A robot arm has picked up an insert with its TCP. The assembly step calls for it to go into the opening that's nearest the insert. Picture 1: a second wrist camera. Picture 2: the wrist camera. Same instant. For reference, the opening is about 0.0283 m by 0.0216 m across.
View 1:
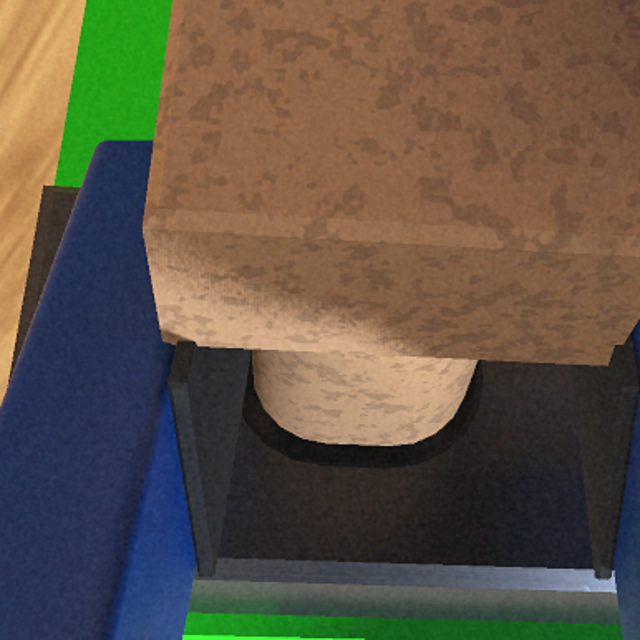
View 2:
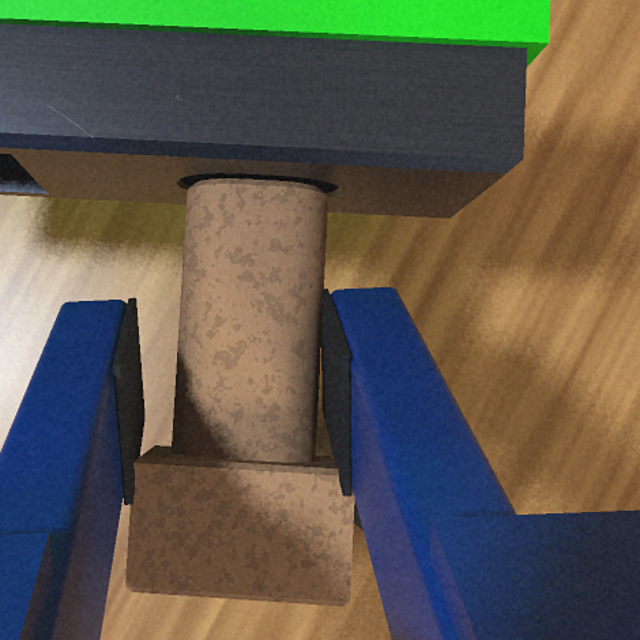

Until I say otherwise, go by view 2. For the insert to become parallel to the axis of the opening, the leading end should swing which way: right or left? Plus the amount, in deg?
0°
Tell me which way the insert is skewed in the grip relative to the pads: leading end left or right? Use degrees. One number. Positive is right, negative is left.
6
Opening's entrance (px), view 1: [359, 372]
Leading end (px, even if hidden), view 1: [360, 372]
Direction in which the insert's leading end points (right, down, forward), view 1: [-0.12, 0.49, 0.86]
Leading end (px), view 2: [257, 188]
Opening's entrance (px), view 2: [258, 187]
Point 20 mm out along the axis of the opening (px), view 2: [252, 298]
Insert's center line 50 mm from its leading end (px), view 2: [242, 469]
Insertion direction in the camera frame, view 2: [0.06, -0.99, 0.08]
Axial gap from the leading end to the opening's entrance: 0.0002 m
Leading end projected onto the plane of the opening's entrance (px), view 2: [257, 187]
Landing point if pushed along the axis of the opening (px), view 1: [360, 372]
